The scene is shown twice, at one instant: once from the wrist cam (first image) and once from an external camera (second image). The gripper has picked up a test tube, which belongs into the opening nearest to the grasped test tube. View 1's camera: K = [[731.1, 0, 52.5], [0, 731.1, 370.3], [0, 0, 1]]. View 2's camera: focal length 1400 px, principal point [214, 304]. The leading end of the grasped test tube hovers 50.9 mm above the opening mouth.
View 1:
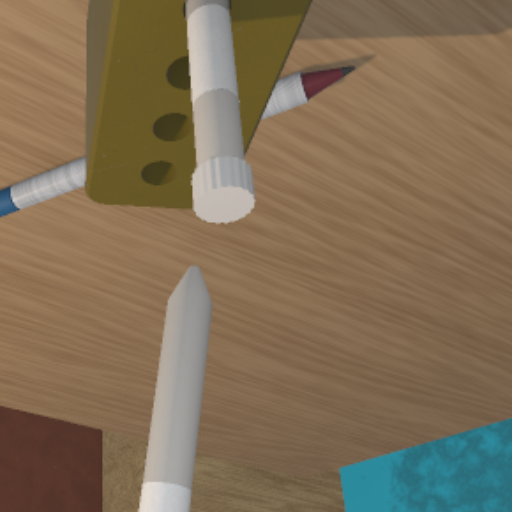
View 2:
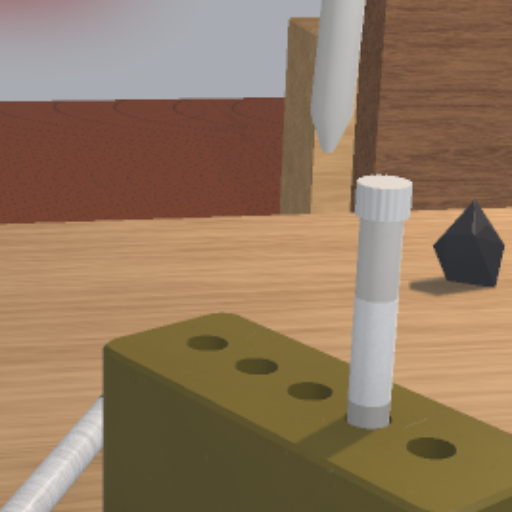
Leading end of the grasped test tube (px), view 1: [194, 268]
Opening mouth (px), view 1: [188, 73]
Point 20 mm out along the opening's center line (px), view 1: [192, 143]
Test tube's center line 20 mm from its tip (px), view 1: [182, 363]
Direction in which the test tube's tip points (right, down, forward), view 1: [0.18, -0.92, 0.34]
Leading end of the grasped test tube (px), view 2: [327, 152]
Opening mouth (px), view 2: [309, 391]
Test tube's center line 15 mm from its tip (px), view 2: [335, 75]
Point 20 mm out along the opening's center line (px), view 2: [314, 301]
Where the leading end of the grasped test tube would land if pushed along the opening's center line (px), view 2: [314, 389]
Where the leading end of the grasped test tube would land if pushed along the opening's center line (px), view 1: [182, 72]

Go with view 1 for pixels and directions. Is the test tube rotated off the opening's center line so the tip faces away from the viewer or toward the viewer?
Toward

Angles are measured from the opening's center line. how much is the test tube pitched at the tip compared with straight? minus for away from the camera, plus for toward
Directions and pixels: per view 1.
+2°

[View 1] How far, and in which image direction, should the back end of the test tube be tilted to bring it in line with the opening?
9° to the right

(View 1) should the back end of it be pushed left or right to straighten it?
right

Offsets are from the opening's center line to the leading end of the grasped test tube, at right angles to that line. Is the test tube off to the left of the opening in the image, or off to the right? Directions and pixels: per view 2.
It's off to the right.

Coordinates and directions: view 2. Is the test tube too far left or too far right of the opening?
right
